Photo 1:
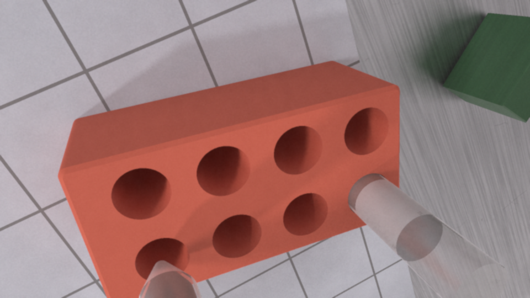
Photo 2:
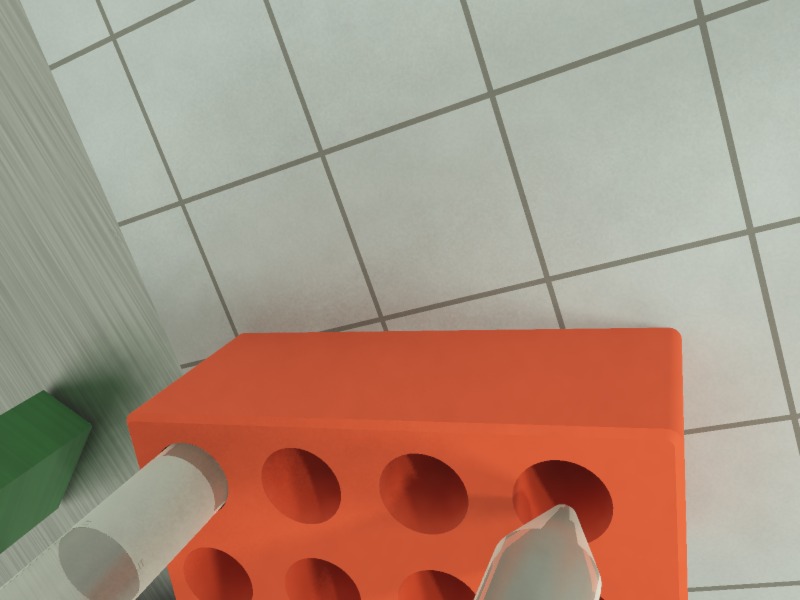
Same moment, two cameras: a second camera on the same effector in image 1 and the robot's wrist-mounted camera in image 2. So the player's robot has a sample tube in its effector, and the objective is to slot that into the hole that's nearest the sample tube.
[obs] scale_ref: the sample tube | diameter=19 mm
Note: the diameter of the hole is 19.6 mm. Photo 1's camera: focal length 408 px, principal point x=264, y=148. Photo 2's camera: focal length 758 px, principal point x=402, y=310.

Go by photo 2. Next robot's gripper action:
Tilt the sample tube's back end 2.9° to the right and 2.9° nearer to the camera, pivoting on its tip. Shift the sample tube 0.09 cm to the left. Then slide it straight in.
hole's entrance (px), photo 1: x=162, y=260
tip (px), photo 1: x=161, y=266
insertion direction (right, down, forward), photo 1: [-0.32, -0.37, 0.87]
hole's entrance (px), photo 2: x=561, y=503
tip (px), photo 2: x=564, y=514
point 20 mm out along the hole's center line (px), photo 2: x=546, y=569
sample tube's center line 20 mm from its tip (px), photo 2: x=541, y=585
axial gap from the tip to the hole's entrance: 0.32 cm
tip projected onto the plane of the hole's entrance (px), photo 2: x=566, y=505
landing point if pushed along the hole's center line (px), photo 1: x=160, y=260
